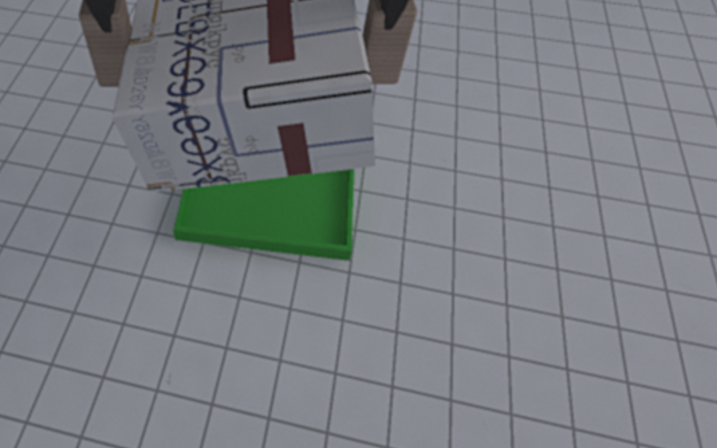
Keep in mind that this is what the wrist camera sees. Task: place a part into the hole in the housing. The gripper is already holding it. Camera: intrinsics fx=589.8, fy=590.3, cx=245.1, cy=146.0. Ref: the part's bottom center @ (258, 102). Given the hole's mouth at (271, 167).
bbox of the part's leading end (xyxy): [154, 28, 371, 191]
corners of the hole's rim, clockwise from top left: (208, 103), (351, 117), (347, 245), (178, 226)
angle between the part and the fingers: 11°
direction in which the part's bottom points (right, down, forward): [0.19, 0.66, 0.73]
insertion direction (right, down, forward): [0.01, 0.62, 0.79]
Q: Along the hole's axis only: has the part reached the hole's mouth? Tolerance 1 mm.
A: no
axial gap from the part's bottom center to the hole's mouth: 64.0 mm
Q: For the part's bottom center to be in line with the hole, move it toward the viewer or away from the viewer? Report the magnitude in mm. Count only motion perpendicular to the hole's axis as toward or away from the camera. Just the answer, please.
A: away, 26.2 mm
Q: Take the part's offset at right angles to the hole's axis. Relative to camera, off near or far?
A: Near
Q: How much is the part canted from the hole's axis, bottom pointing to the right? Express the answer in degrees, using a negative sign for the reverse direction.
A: +10
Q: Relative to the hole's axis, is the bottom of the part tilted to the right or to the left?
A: right
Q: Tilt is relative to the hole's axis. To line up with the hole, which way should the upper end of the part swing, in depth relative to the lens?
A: Toward the lens
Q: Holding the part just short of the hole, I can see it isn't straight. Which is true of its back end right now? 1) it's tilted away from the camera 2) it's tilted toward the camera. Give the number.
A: 1
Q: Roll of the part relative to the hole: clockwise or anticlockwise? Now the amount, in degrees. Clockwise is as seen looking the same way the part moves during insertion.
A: anticlockwise, 8°
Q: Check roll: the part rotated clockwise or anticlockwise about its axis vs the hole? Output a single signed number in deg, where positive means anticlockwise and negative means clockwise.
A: +8
